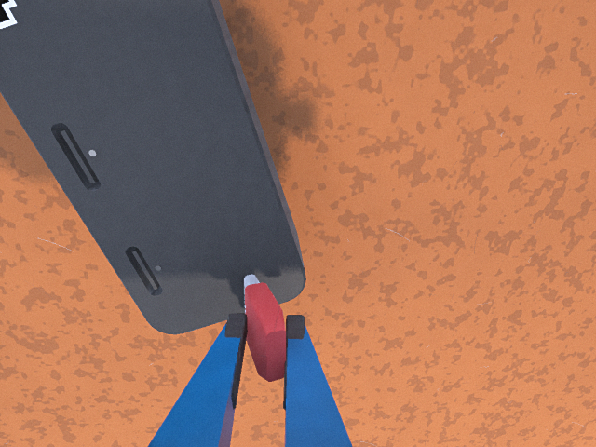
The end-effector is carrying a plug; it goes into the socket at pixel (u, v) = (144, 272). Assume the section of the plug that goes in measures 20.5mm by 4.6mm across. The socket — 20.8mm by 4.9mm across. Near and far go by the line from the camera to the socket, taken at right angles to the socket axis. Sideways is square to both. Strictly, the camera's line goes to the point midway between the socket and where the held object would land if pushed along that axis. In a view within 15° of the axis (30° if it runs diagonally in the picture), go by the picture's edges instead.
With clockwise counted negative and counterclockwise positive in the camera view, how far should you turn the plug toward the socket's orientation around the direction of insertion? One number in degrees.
+19°

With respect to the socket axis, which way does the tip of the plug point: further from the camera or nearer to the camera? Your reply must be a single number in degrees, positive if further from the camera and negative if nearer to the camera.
+11

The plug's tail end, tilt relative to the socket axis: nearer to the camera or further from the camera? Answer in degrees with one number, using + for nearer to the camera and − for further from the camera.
+11

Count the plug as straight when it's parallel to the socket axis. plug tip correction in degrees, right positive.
13

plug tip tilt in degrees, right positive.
-13

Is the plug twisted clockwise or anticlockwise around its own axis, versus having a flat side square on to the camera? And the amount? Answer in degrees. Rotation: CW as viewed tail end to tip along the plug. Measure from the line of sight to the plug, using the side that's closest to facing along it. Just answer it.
20° clockwise

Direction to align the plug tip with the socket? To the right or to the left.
Left
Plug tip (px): (250, 299)
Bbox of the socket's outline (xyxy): [125, 246, 162, 295]
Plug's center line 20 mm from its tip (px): (265, 332)
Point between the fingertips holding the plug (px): (266, 321)
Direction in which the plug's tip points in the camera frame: [-0.37, -0.28, 0.89]
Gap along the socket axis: 4 mm
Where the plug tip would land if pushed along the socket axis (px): (251, 293)
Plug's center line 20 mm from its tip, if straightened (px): (246, 339)
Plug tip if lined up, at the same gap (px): (140, 278)
